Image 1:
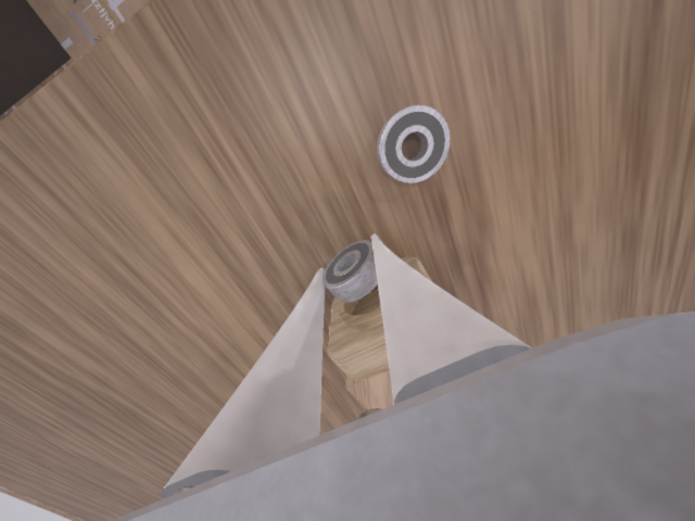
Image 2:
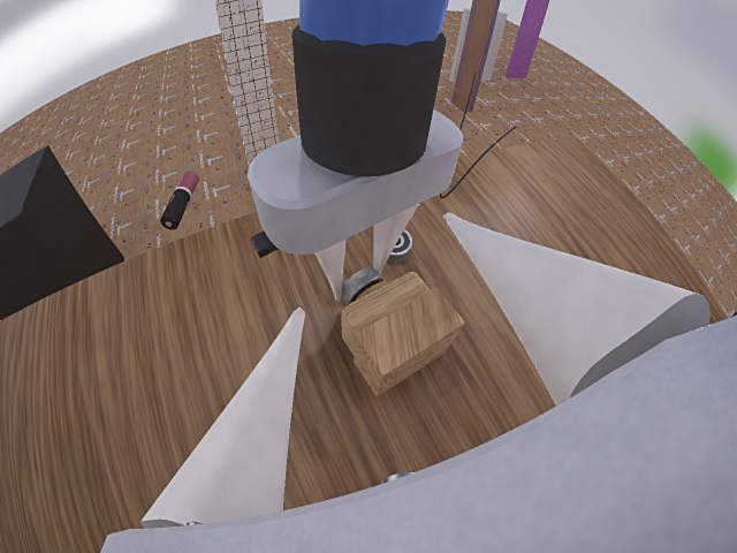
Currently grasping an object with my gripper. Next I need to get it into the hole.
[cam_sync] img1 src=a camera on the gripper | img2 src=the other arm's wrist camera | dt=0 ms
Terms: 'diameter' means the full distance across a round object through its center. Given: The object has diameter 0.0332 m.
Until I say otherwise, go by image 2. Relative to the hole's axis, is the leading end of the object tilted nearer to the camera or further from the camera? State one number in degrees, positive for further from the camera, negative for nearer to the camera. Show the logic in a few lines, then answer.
Leading end at [366, 292]
10 mm back along its center line: [358, 282]
If it were straight, that would be at [359, 283]
The difference has a component of 0.7 px nearer to the camera
At about 0.57 px/mm, that's 0.7 / 0.57 = 1.2 mm
Its back end leans asin(1.2 / 10) = 7° that way, so its leading end points further from the camera
=> 7
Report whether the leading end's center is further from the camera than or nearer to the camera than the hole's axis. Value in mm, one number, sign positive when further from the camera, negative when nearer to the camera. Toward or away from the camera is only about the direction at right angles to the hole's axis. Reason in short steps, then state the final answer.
Image 2: leading end at [366, 292], hole at [373, 299]
Image 1: leading end at [359, 277], hole at [369, 290]
Let g be the gap along the axis, d the offset away from image 2's camera, and s the offset to the right in image 2
s ≈ -1.7 mm
In image 2 it looks 7.2 mm out along the axis: 0.93 g - 0.38 d = 7.2
In image 1 it looks 9.0 mm out along the axis: 0.86 g + 0.43 d - 0.29 s = 9.0
Solving: g = 8.7 mm, d = 2.4 mm
=> 2.4
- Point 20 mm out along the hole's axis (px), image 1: [349, 263]
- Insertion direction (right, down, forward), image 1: [0.55, 0.75, 0.37]
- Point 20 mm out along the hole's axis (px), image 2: [359, 279]
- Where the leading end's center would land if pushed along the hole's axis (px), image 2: [372, 301]
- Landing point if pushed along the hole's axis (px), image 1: [368, 288]
